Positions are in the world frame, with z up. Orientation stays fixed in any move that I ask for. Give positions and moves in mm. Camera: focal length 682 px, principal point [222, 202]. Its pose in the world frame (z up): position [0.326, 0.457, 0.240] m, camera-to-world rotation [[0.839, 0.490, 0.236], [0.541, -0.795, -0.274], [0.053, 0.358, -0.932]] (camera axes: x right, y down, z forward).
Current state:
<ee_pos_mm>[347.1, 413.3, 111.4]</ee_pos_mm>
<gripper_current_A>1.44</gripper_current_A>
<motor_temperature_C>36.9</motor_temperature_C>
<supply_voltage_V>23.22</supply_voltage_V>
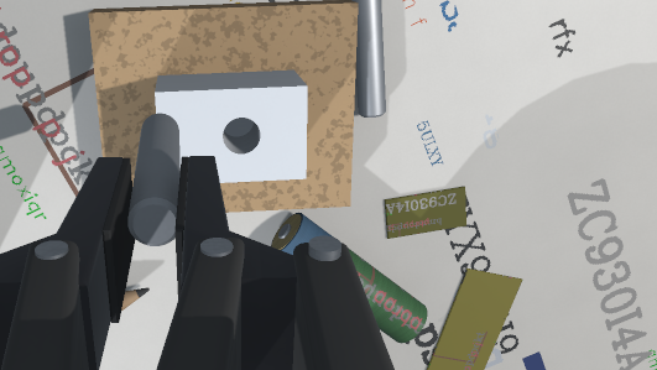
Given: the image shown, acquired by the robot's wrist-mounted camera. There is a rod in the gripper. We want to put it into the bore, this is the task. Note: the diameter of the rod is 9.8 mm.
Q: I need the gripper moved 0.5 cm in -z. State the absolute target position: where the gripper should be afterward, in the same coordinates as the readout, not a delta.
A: [347.1, 413.3, 106.4]

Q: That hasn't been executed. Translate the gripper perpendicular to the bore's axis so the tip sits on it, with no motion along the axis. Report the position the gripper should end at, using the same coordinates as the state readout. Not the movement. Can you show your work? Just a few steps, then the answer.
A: Now at [347.1, 413.3, 111.4]
Move by [24.6, 4.8, 0.0]
x: 347.1 + 24.6 = 371.7
y: 413.3 + 4.8 = 418.1
z: 111.4 + 0.0 = 111.4
Final answer: [371.7, 418.1, 111.4]
